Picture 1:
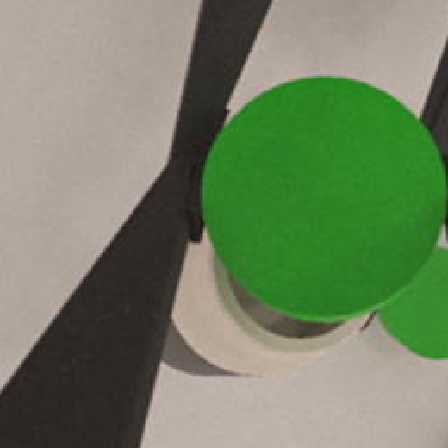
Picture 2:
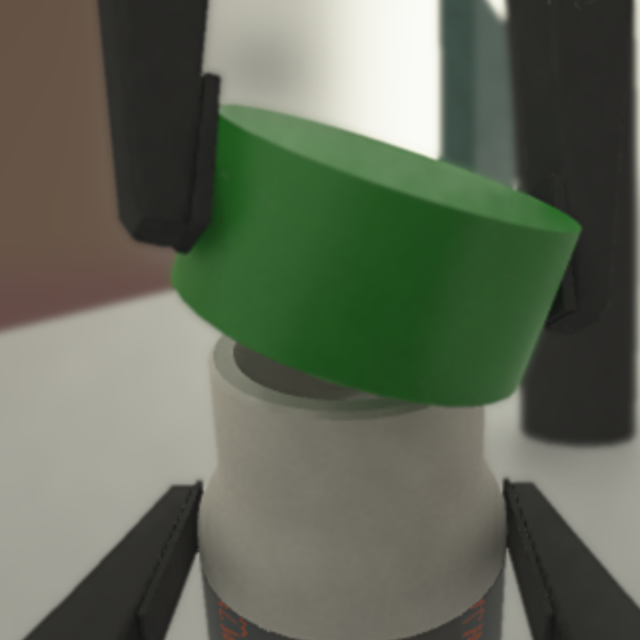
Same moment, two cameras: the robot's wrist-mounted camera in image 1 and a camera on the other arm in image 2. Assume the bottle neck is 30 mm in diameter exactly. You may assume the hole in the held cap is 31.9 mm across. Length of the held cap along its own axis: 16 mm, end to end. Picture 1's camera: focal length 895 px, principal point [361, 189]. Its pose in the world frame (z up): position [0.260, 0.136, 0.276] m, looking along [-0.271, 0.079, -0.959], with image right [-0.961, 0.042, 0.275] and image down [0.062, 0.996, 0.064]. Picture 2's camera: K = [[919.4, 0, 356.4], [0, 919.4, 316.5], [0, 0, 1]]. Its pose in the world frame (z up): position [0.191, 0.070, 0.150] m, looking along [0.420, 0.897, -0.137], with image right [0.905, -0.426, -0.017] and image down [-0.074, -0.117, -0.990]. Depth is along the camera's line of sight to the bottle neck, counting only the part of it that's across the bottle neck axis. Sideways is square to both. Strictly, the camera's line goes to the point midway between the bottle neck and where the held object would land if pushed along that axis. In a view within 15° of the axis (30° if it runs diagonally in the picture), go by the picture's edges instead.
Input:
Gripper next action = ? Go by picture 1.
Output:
Swing the held cap's rear end 8 deg down in the image and 19 deg farther from the camera, pivoting on its leading end. Move the held cap 5.8 mm down in the image and 5.3 mm closer to the camera. Then slide it straight on.
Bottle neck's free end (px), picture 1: [300, 263]
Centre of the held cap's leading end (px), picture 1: [326, 212]
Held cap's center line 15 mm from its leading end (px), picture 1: [324, 194]
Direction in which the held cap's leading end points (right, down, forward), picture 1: [-0.02, 0.19, 0.98]
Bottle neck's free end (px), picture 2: [347, 345]
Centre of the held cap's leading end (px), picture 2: [347, 323]
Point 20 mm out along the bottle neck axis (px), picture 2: [342, 162]
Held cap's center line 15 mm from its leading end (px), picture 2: [396, 176]
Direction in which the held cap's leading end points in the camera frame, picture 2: [-0.31, 0.91, 0.27]
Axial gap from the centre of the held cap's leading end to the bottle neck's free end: 6.1 mm
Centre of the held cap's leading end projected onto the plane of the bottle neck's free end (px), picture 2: [348, 379]
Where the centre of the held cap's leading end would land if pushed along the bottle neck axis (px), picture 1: [314, 218]
